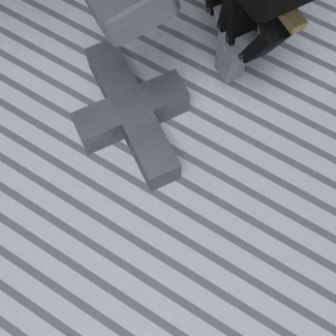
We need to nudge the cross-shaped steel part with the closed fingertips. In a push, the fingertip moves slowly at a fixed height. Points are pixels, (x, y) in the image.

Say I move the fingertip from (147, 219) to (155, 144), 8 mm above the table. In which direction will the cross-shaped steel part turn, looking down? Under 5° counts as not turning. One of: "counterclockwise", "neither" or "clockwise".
counterclockwise
